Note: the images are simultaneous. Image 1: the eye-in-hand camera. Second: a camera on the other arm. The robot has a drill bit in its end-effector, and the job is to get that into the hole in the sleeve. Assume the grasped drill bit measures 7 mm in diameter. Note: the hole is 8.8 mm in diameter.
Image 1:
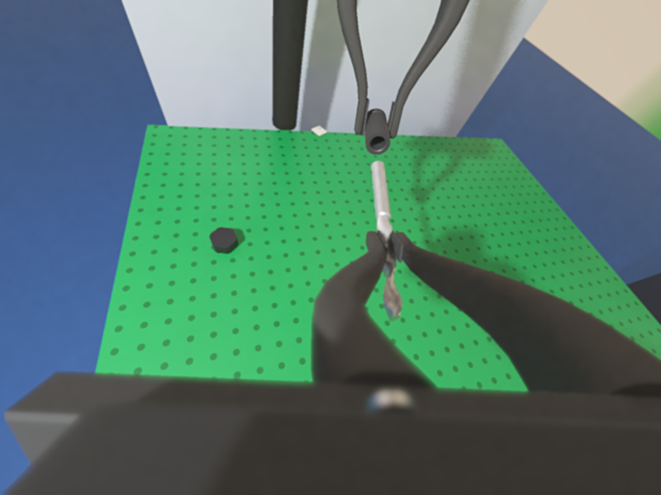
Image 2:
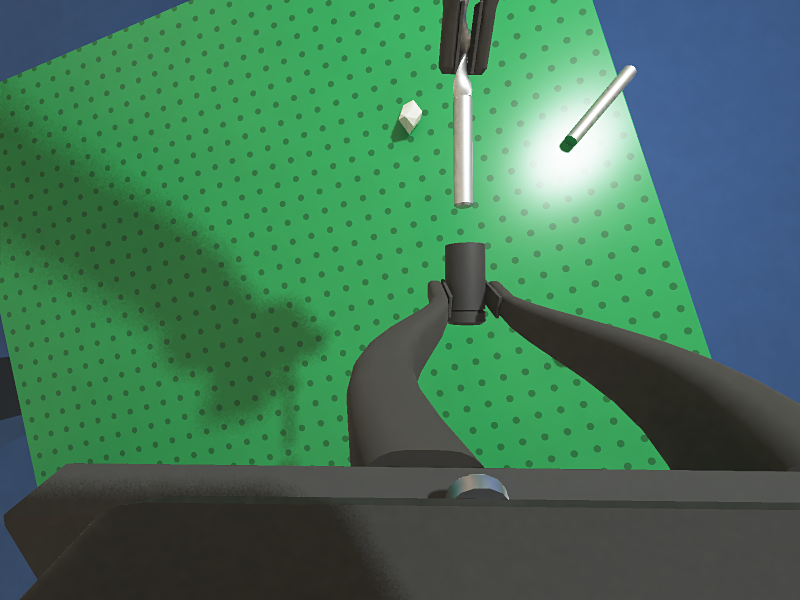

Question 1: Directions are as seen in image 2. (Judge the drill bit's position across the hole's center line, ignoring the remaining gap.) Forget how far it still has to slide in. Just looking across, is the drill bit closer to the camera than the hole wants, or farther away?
farther away
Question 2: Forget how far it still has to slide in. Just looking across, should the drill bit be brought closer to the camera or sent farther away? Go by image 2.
closer
